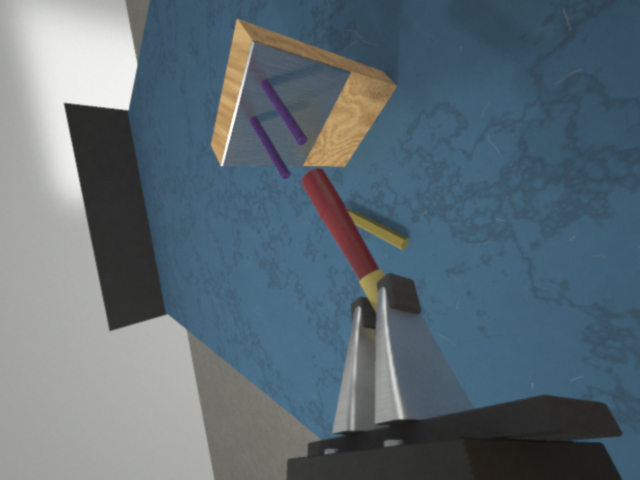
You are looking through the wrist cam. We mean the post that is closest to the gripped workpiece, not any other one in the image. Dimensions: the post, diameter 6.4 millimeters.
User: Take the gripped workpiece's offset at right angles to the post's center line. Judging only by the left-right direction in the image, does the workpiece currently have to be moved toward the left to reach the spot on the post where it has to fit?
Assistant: No

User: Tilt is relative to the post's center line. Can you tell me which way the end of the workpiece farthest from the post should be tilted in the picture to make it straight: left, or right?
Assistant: Right
